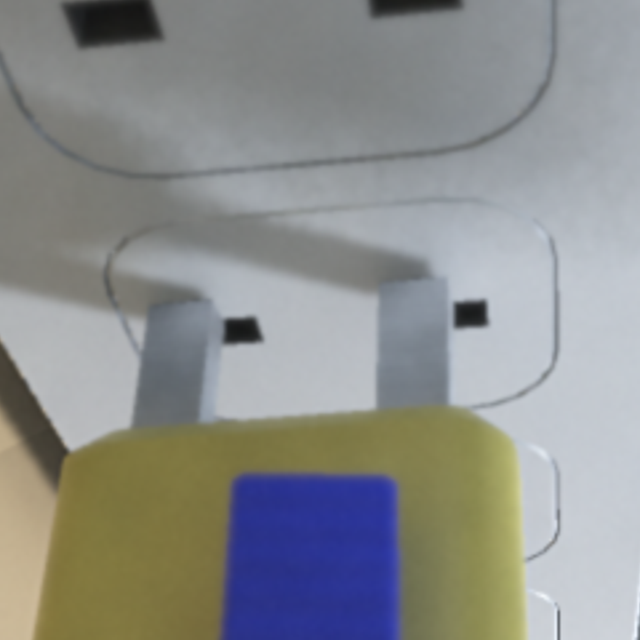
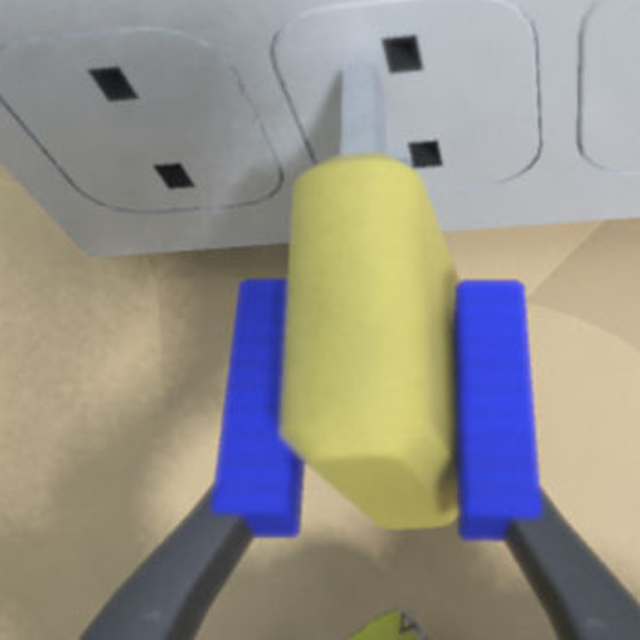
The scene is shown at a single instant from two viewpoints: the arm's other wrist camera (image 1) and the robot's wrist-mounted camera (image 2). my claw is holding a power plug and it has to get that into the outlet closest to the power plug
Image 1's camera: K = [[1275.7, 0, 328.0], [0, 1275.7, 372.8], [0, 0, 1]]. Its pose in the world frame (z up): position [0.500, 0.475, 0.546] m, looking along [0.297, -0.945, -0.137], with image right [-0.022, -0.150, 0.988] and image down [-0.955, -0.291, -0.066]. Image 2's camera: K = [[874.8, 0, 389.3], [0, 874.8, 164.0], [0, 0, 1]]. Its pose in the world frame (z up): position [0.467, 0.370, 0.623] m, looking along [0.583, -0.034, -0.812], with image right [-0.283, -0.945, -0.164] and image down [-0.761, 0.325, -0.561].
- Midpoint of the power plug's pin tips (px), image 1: (299, 299)
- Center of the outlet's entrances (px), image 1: (338, 323)
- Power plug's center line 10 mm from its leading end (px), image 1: (293, 390)
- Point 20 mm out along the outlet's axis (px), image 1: (333, 507)
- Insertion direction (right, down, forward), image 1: [0.02, -0.82, 0.56]
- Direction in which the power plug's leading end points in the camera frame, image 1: [0.04, -0.84, 0.54]
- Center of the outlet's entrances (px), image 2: (415, 108)
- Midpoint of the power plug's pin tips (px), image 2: (383, 127)
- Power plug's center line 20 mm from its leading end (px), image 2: (385, 255)
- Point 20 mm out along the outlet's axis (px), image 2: (415, 236)
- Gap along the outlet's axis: 0.0005 m
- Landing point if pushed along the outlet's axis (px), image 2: (384, 124)
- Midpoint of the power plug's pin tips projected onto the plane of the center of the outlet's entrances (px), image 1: (299, 295)
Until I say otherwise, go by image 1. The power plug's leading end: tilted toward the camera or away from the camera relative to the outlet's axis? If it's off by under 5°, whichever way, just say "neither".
neither
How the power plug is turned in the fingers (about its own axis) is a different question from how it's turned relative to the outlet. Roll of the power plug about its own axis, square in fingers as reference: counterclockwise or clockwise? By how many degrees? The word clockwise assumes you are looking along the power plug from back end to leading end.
Counterclockwise, 11°
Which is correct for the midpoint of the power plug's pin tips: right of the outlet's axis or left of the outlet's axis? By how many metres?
Left, 0.0037 m
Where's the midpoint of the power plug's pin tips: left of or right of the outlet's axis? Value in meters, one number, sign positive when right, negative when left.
-0.0037
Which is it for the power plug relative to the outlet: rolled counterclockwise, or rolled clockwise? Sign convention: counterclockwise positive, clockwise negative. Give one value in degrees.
3
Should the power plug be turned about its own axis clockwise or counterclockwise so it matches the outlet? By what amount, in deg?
Clockwise, 3°
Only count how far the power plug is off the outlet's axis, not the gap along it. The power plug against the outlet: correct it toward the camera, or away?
away
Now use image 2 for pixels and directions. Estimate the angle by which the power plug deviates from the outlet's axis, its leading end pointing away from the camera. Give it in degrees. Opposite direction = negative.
-1
